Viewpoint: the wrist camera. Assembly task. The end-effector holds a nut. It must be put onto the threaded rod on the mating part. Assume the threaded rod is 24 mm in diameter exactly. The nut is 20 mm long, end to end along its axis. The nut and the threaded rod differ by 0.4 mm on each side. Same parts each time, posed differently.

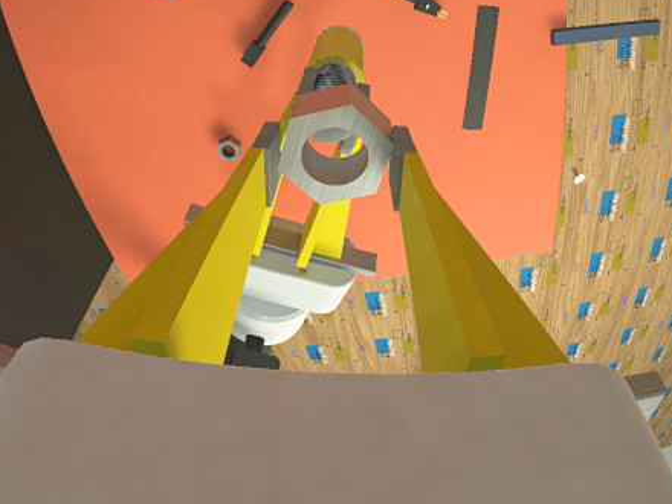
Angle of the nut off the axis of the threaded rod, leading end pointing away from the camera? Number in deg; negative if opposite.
-1
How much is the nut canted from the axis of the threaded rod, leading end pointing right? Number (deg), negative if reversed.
-1
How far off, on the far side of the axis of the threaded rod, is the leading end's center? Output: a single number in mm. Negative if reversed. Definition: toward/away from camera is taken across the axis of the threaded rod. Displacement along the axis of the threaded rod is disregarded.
0
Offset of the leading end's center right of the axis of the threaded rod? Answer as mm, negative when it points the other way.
+4
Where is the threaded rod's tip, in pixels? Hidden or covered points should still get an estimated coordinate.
(328, 119)
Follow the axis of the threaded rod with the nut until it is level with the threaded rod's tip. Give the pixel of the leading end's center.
(337, 121)
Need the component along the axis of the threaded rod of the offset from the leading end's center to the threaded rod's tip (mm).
9 mm

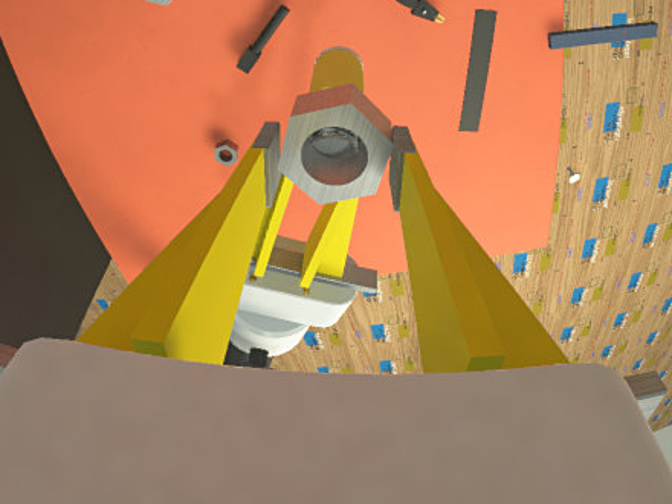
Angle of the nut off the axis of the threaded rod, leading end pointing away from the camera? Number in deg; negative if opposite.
+3
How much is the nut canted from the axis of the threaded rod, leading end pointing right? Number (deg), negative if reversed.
+1
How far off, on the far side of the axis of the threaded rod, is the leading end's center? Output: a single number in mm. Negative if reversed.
-14
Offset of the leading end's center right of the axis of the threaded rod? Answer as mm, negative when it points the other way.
+1
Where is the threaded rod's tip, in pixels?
(332, 159)
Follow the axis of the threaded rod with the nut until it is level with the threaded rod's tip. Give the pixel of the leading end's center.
(337, 130)
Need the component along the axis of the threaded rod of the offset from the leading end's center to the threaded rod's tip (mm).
1 mm

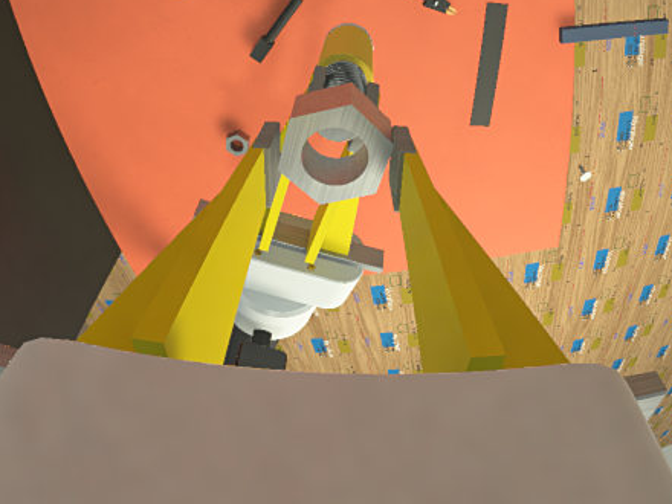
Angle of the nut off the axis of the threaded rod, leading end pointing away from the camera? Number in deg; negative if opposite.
0
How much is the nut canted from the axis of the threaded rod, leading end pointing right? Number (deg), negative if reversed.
-2
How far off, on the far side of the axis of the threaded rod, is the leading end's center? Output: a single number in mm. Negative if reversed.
0
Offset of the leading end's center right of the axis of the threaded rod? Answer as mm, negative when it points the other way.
0
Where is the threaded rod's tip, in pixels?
(338, 118)
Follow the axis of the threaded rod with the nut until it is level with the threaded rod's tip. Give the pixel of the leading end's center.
(338, 118)
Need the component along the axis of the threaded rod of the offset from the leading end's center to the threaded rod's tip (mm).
11 mm
